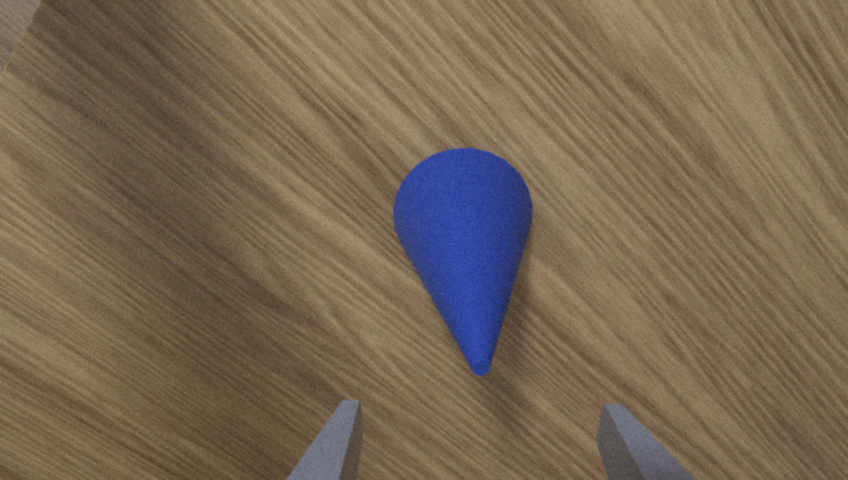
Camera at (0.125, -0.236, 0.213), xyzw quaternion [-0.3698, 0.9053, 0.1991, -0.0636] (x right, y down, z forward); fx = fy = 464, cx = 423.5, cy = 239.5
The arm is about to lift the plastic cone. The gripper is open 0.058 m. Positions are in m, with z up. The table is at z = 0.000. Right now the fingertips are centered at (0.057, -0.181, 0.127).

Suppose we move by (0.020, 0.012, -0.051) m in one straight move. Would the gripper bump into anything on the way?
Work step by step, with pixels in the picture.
Path of the gripper's tip: (479, 419) to (402, 292)
Height above the table: 0.127 m to 0.076 m
After 0.046 m, a finger hits the plastic cone at (503, 315).
Answer: Yes.

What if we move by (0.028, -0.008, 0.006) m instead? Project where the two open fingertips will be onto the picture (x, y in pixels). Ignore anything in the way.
(282, 349) and (555, 352)

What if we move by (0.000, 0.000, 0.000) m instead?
(362, 418) and (600, 422)

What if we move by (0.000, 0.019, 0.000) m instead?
(314, 455) and (539, 460)

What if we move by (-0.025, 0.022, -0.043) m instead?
(393, 396) and (555, 399)
